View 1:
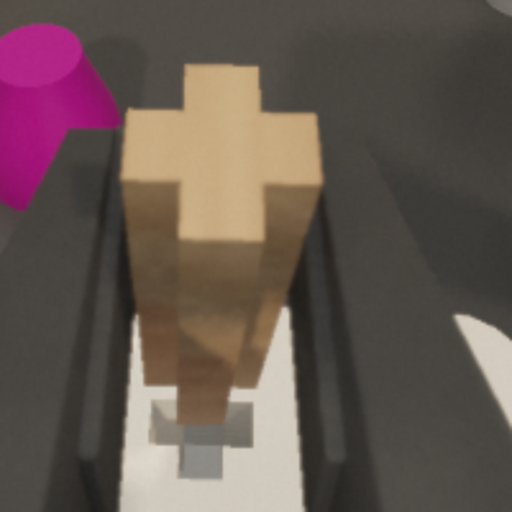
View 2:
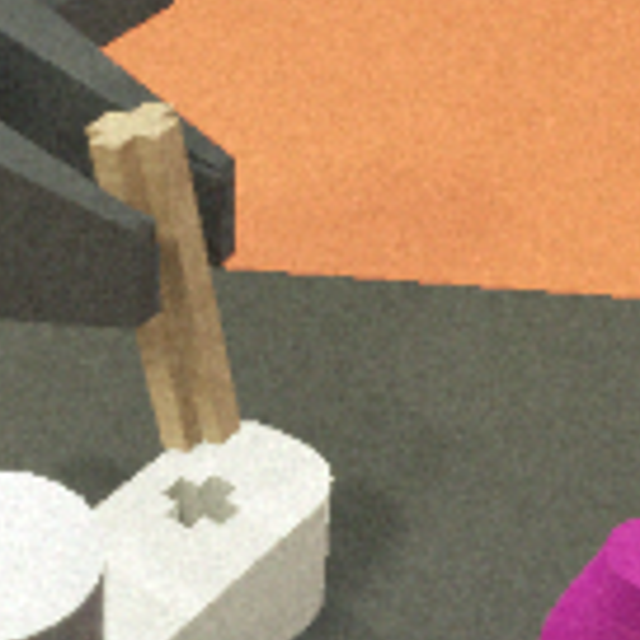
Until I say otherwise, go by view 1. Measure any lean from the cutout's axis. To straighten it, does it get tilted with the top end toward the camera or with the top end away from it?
Top away
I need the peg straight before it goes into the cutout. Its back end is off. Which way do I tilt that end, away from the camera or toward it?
Away from the camera.
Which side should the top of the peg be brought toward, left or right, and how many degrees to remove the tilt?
Left, 1.6°
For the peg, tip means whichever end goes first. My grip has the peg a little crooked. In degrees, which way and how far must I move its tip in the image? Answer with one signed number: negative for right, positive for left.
-1.6°
